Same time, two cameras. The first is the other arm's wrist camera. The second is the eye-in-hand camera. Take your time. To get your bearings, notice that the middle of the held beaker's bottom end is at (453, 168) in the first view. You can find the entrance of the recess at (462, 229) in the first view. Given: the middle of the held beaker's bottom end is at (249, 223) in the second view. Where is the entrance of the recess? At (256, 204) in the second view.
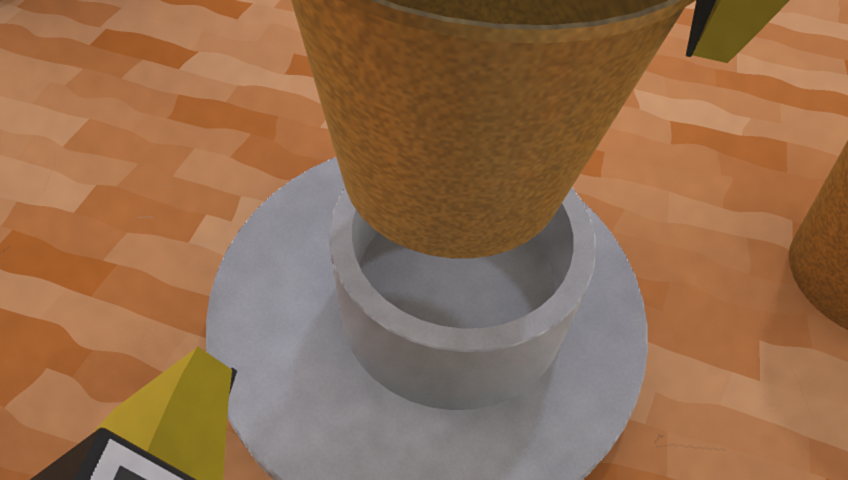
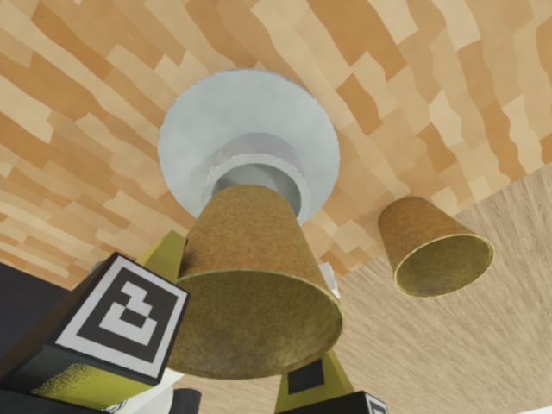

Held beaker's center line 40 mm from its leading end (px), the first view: (473, 24)
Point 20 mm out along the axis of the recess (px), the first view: (469, 181)
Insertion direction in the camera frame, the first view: [-0.03, 0.58, 0.81]
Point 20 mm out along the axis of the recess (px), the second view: (255, 223)
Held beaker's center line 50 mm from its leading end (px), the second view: (244, 300)
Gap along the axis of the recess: 24 mm
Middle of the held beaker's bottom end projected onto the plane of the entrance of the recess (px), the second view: (251, 201)
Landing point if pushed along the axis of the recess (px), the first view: (447, 226)
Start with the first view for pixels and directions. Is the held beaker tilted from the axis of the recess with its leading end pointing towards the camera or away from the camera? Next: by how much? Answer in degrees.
Towards, 1°
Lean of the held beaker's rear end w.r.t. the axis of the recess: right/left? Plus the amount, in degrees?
Right, 1°
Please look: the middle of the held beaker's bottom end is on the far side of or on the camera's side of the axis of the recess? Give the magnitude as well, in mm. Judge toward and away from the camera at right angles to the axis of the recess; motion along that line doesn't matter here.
0 mm
